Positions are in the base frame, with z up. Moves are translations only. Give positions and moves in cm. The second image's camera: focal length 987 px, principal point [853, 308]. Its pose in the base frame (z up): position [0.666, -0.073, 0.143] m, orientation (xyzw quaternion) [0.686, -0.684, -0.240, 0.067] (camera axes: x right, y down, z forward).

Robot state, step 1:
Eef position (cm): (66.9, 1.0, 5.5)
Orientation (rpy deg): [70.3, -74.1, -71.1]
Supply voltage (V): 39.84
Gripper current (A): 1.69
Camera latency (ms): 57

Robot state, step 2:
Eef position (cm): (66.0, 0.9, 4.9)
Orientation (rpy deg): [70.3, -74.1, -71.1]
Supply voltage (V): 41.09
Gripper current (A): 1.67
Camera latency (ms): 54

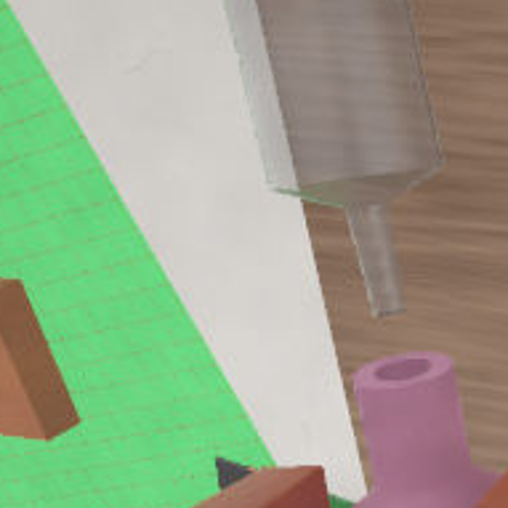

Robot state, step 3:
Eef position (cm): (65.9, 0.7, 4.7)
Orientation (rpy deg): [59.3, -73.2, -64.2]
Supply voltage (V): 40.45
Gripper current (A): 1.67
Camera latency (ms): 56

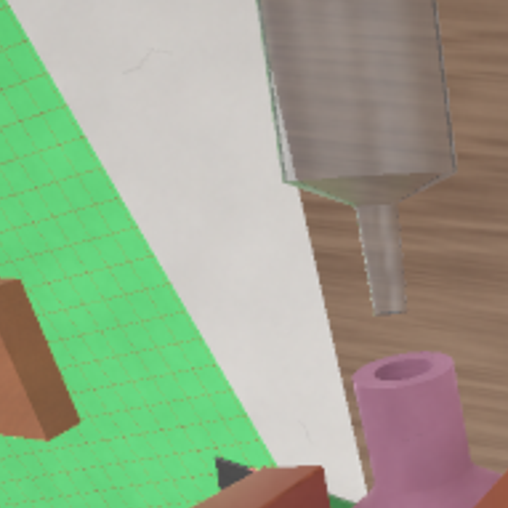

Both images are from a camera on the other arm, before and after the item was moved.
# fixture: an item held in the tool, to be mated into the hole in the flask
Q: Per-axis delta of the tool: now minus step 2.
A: (-0.1, -0.2, -0.2)
